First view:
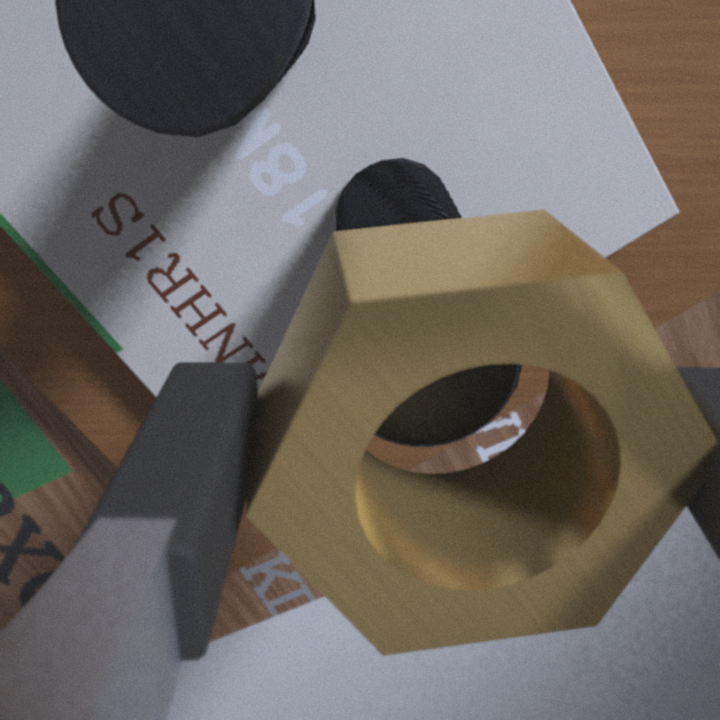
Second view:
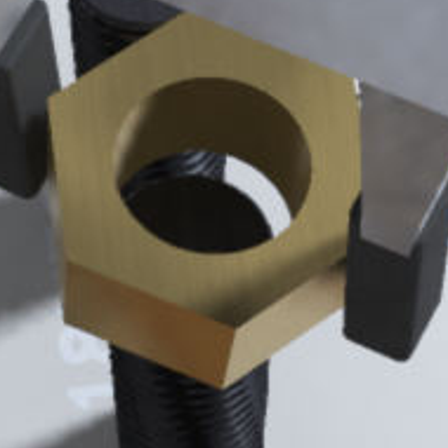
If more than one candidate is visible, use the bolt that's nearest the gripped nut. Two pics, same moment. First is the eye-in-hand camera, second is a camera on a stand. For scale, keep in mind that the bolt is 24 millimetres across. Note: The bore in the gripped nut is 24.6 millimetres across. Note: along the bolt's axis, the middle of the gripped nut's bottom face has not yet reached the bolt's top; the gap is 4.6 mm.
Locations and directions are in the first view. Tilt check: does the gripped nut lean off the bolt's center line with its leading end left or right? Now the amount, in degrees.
left, 5 deg
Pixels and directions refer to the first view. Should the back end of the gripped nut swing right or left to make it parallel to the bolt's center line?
left
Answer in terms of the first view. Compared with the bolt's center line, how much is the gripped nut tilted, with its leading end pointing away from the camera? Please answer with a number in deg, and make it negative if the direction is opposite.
-1
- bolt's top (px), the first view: x=426, y=368
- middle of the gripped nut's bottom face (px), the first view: x=444, y=383
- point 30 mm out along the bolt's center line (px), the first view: x=459, y=521
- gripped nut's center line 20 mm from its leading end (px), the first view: x=488, y=482
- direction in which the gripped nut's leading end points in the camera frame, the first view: [-0.10, -0.43, 0.90]
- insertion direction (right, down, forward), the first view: [-0.02, -0.43, 0.90]
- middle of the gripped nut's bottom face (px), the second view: x=200, y=234
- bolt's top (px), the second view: x=188, y=246
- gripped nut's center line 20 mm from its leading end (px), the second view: x=212, y=165
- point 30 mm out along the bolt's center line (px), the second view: x=186, y=133
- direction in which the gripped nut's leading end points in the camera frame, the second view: [-0.03, 0.37, 0.93]
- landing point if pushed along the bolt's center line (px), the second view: x=200, y=250
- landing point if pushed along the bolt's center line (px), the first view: x=440, y=366
